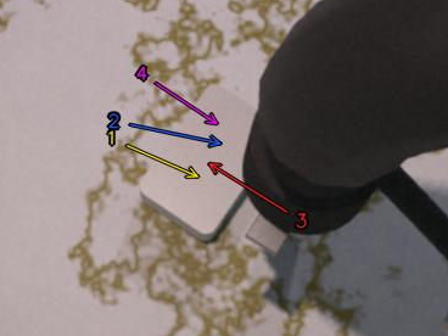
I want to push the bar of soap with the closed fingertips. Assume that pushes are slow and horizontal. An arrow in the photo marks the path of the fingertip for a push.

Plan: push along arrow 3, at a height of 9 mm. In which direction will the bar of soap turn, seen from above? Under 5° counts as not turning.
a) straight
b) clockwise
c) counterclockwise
a

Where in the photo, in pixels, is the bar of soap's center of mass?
[209, 162]

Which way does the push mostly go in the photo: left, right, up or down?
left
